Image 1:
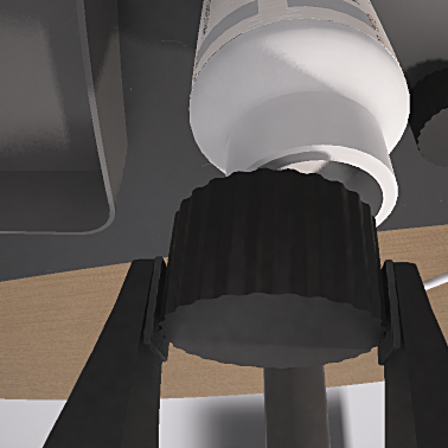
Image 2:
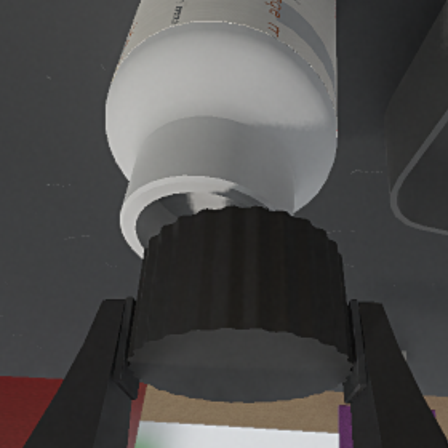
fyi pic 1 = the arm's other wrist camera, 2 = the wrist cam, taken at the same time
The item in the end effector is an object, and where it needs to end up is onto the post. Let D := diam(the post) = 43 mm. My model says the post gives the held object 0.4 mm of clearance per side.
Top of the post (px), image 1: [312, 208]
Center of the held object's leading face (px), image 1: [274, 234]
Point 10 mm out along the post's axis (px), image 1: [317, 242]
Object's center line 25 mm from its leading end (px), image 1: [272, 335]
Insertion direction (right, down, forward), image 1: [-0.05, -0.90, 0.44]
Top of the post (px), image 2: [206, 242]
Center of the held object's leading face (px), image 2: [242, 272]
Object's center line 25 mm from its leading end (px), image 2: [240, 370]
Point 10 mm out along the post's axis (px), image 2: [200, 276]
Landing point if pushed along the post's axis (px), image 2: [245, 247]
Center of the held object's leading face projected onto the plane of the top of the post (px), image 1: [273, 208]

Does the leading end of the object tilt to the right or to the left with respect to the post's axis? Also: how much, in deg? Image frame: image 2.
Left, 4.1°

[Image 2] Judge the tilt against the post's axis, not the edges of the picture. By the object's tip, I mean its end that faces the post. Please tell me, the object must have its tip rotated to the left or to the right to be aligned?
To the right.
